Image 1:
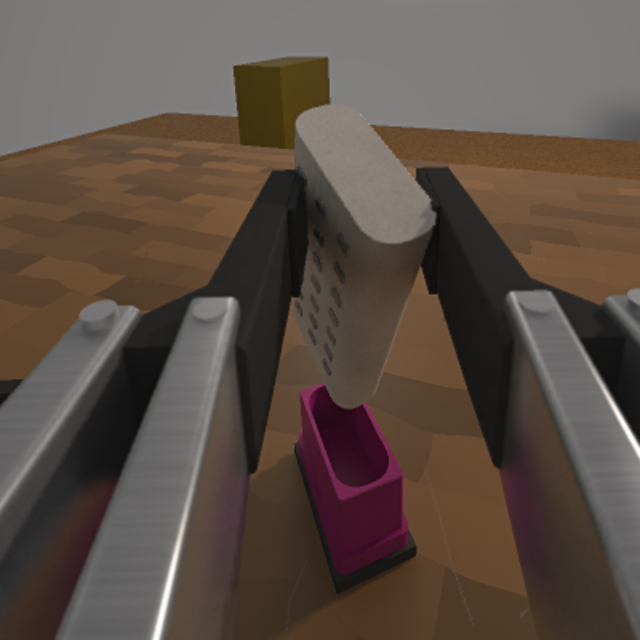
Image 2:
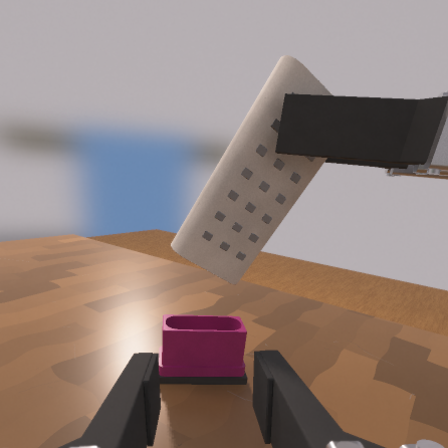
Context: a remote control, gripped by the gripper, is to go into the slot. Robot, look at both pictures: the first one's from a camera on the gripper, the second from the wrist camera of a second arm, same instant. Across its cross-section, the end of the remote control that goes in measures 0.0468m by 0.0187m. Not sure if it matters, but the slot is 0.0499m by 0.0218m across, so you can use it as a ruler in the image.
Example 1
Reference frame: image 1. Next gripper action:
Swing the remote control's top 5° left and 28° farther from the camera, pivoting on its leading end. Twist it 8° clockwise, as seen from its top. Move the remote control 0.36 cm right and 0.14 cm closer to the camera. Then slide it straight in.

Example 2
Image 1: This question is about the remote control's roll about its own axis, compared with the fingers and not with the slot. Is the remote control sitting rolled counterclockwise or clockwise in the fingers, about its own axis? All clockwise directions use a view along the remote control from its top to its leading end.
Counterclockwise
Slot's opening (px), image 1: [346, 428]
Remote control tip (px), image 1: [333, 344]
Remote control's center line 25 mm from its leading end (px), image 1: [337, 314]
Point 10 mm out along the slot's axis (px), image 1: [345, 408]
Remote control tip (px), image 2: [204, 265]
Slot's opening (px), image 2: [203, 322]
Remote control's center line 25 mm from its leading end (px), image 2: [228, 228]
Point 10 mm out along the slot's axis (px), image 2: [204, 308]
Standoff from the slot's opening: 3.93 cm
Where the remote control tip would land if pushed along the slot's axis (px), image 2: [200, 324]
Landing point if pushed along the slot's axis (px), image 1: [337, 425]

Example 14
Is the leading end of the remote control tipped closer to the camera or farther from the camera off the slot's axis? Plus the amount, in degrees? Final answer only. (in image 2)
0°
